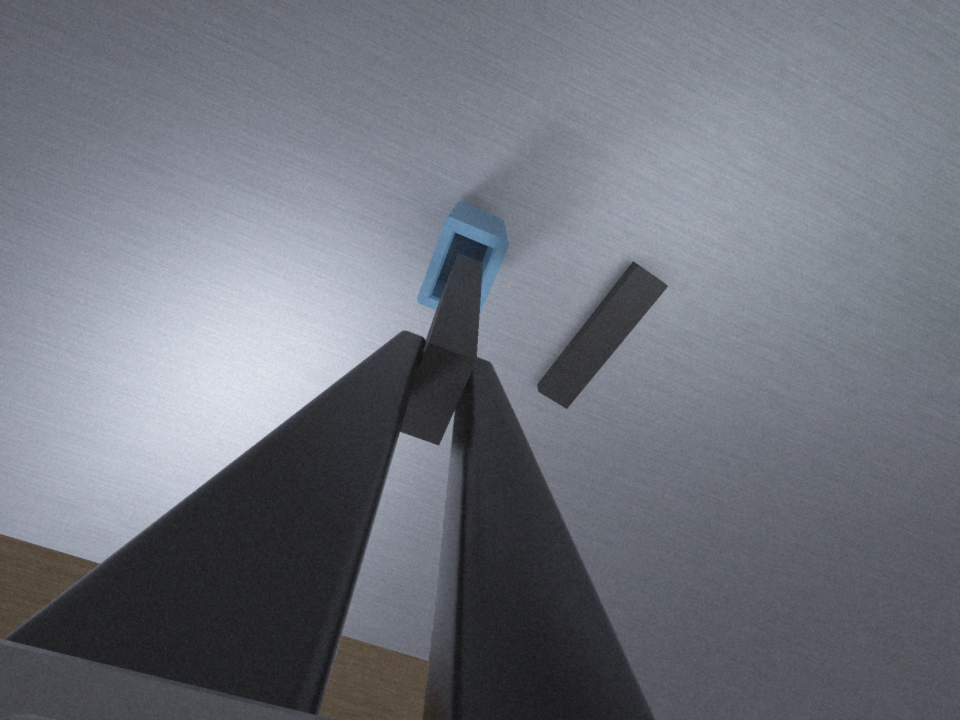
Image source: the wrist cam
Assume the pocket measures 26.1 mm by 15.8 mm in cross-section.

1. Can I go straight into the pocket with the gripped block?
Yes. It's lined up and straight, so push it straight in.
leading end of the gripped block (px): (460, 284)
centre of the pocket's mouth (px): (461, 273)
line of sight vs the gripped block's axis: 15°
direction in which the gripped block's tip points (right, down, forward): [0.02, -0.39, 0.92]
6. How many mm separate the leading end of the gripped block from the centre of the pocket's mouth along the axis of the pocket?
Unclear from nearly end-on: about 14 to 33 mm. A look from the side would help.
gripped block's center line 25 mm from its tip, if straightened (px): (455, 305)
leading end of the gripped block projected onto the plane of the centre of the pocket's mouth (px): (463, 270)
